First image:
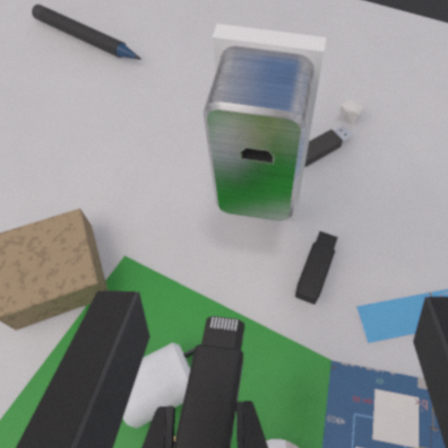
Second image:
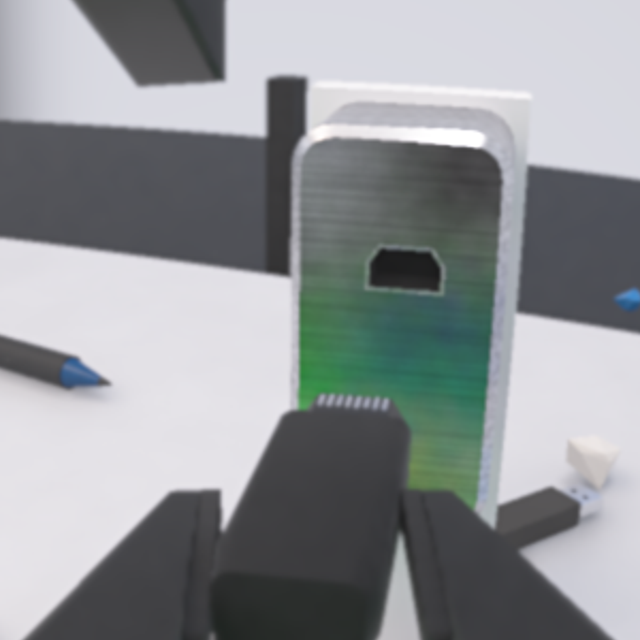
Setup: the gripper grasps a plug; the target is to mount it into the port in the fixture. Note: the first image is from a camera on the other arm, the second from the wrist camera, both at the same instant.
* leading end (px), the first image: (225, 320)
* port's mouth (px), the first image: (257, 155)
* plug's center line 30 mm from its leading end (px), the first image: (208, 417)
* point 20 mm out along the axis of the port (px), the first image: (249, 193)
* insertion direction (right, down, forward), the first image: [0.14, -0.84, 0.52]
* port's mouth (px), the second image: (405, 269)
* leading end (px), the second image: (354, 422)
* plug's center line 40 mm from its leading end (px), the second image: (301, 583)
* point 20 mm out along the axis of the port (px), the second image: (392, 302)
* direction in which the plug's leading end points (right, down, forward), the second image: [0.18, -0.36, 0.91]
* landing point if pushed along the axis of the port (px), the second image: (412, 262)
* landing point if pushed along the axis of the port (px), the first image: (260, 153)
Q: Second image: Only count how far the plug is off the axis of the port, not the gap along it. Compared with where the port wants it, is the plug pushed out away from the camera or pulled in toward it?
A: Pulled in
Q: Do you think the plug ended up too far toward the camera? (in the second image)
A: Yes
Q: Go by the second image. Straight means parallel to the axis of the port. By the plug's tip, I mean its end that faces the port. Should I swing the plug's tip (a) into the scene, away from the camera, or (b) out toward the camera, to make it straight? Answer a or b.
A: b
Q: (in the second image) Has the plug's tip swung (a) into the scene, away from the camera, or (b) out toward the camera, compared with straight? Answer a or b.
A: a
